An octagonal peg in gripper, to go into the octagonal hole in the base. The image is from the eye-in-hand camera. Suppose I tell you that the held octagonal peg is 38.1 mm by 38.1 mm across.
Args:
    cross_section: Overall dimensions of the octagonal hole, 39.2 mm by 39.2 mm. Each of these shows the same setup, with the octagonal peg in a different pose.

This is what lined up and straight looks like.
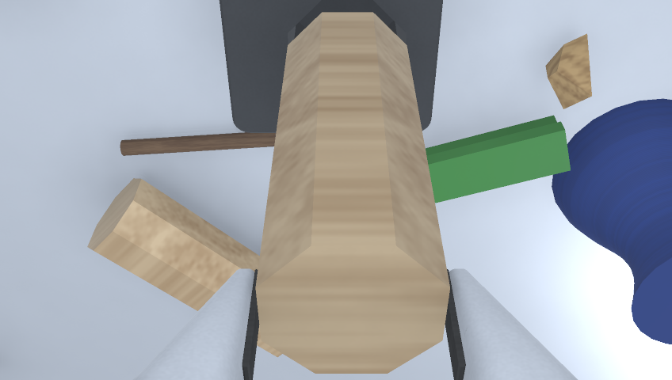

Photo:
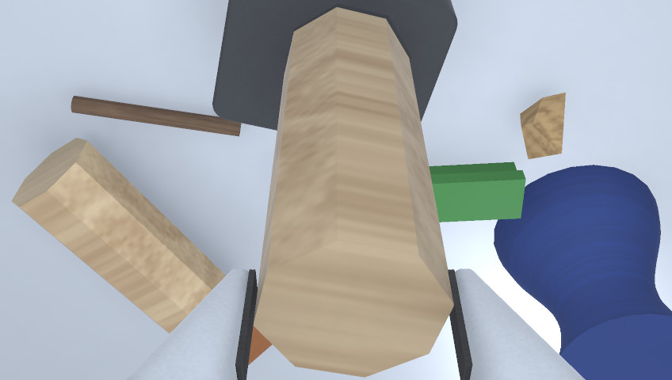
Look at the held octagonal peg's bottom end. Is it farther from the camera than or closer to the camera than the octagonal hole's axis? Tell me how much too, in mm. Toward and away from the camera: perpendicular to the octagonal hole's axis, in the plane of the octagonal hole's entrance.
0.1 mm farther
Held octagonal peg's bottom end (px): (346,66)
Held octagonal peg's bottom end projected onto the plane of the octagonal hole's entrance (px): (346,64)

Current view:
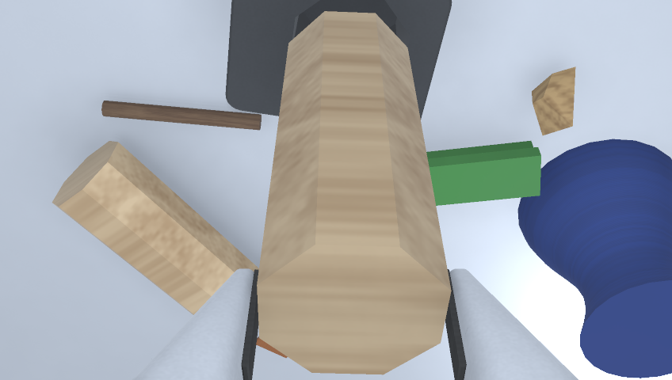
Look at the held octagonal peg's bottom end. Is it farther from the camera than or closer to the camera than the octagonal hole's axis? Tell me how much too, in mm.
0.2 mm farther
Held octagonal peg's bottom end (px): (347,67)
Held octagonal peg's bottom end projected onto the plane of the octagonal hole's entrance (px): (347,49)

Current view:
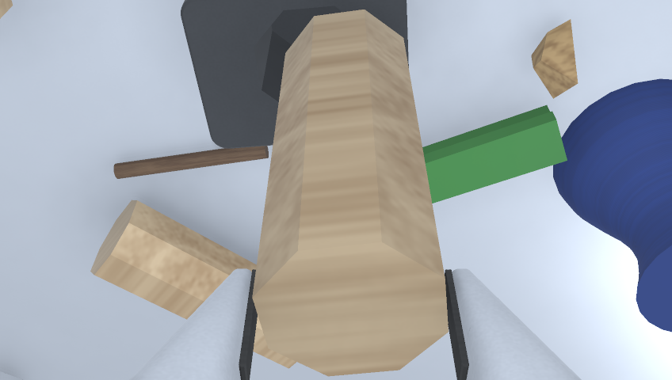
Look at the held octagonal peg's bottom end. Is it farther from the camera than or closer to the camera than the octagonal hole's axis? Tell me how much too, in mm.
1.0 mm closer
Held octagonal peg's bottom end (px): (347,67)
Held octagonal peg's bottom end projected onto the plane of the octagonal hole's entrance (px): (347,61)

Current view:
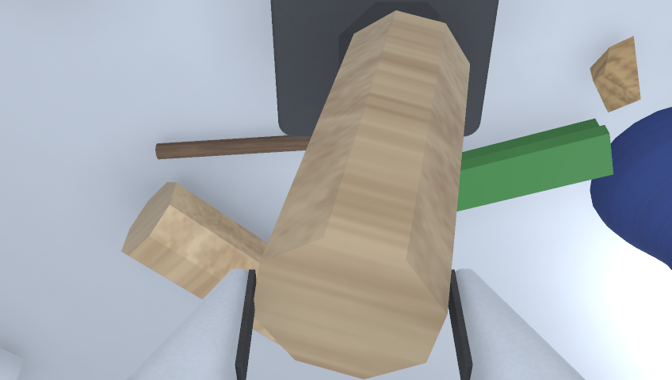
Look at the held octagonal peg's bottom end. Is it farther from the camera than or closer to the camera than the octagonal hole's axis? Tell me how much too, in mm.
1.5 mm farther
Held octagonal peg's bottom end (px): (405,70)
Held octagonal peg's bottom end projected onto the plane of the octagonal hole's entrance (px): (404,61)

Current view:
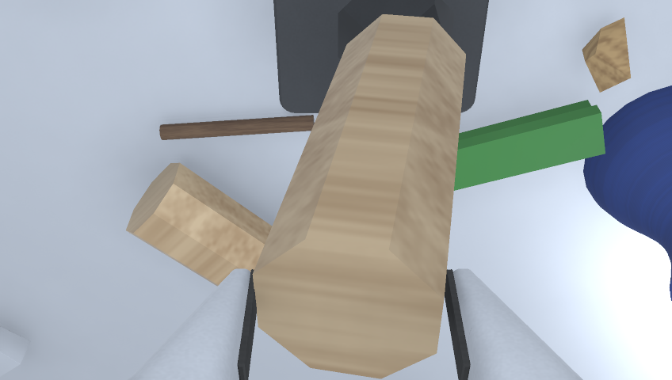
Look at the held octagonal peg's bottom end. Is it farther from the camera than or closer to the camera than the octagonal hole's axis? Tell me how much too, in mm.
4.5 mm farther
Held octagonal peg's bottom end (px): (404,71)
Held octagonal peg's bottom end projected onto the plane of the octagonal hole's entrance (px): (400,46)

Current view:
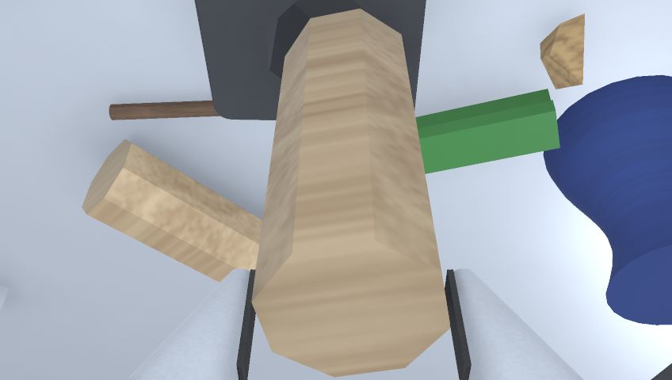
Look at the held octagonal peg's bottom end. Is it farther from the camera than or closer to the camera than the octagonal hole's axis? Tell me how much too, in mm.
2.8 mm farther
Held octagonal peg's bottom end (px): (347,67)
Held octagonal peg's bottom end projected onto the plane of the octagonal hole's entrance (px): (347,59)
